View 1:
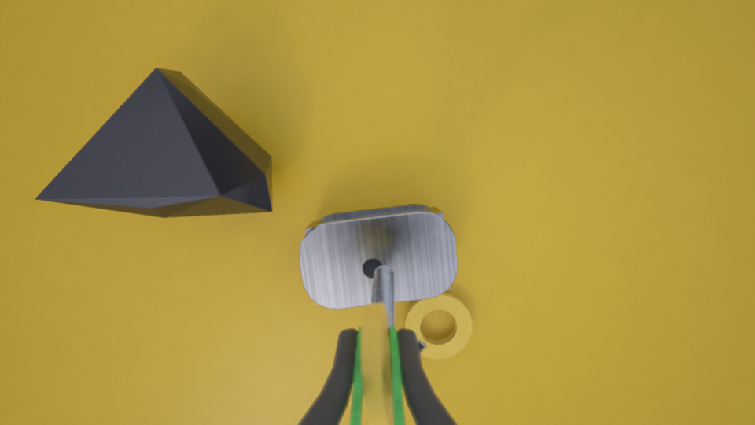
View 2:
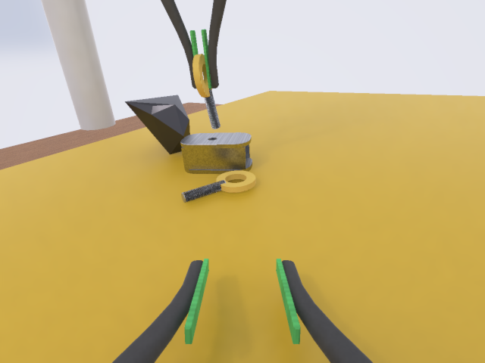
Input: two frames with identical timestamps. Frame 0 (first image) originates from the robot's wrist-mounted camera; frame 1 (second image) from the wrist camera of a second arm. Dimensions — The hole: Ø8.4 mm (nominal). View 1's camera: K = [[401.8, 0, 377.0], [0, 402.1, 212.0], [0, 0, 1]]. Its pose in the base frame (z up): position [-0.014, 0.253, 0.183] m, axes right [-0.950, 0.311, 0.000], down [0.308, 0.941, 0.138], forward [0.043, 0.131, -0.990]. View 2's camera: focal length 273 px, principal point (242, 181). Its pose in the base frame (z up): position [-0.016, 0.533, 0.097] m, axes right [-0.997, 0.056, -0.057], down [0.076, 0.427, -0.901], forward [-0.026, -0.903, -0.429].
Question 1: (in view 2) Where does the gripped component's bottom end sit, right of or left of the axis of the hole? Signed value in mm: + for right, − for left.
4.4

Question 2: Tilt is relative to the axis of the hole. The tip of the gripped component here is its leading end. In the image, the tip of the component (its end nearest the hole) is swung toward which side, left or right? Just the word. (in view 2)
right

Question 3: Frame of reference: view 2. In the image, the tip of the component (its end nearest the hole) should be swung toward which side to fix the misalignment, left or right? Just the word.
left

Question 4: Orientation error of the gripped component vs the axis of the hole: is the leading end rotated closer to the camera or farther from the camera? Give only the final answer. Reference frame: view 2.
farther

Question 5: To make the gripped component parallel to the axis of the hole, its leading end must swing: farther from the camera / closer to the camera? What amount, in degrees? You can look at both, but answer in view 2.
closer, 13.2°

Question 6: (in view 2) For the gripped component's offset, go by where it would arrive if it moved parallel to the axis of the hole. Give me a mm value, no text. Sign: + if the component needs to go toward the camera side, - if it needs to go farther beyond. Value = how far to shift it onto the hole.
-0.9
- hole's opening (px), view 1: (372, 268)
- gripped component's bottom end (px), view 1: (384, 274)
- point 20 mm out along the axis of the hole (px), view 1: (372, 284)
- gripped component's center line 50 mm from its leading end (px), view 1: (378, 378)
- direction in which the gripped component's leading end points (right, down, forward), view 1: [0.05, -0.39, 0.92]
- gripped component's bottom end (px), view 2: (216, 127)
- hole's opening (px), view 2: (212, 138)
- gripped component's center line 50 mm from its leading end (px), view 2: (201, 69)
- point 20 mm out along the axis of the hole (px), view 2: (210, 116)
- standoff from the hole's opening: 10.6 mm
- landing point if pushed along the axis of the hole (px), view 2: (217, 138)
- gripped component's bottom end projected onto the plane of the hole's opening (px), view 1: (383, 266)

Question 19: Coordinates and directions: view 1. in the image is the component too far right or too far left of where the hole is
too far right

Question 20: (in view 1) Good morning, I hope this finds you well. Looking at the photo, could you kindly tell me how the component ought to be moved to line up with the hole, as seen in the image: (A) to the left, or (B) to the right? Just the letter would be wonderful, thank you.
A
